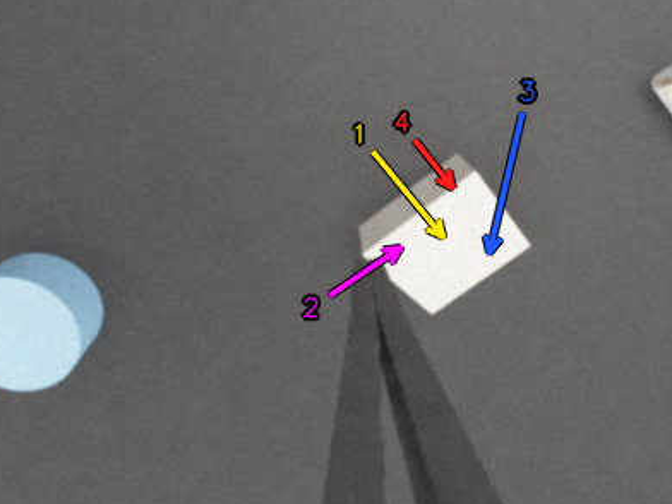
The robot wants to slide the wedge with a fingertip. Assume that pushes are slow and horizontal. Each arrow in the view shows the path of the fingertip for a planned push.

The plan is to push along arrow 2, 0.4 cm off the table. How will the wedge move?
It slides along with almost no turn.
